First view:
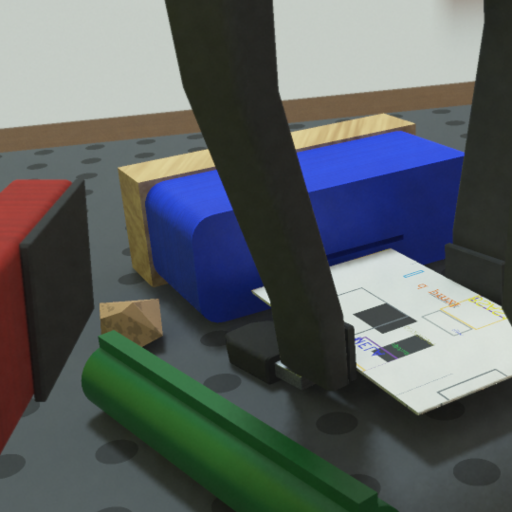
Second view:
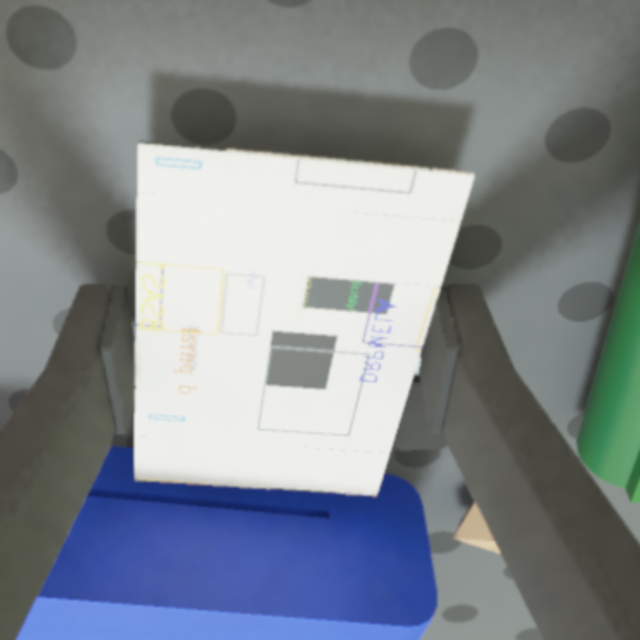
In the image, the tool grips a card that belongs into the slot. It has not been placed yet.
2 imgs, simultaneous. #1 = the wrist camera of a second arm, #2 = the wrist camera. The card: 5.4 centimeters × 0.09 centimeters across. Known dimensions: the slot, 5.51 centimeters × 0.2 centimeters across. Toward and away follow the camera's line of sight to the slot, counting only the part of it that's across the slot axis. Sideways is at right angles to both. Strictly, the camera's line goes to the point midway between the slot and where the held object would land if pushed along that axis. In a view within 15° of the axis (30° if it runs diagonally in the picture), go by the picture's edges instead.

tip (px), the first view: (323, 269)
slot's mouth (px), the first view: (335, 255)
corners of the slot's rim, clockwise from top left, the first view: (264, 271), (402, 234), (402, 239), (264, 277)
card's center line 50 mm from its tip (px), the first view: (416, 326)
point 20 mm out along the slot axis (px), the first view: (366, 273)
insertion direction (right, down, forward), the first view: [-0.46, -0.31, 0.83]
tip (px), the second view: (256, 486)
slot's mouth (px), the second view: (210, 503)
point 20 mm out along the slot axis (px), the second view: (221, 450)
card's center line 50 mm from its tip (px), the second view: (282, 322)
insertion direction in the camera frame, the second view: [-0.16, 0.78, 0.60]
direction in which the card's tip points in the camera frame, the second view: [-0.11, 0.80, 0.59]
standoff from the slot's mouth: 8.1 mm
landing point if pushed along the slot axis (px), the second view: (251, 506)
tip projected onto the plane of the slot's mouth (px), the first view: (311, 261)
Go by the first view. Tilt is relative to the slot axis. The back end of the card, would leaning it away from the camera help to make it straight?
No
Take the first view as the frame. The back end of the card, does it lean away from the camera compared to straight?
Yes
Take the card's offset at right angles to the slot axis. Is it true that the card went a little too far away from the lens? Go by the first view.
No
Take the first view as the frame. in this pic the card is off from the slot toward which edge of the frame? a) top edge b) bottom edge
b
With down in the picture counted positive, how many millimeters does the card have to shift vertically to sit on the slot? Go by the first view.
-6.3 mm
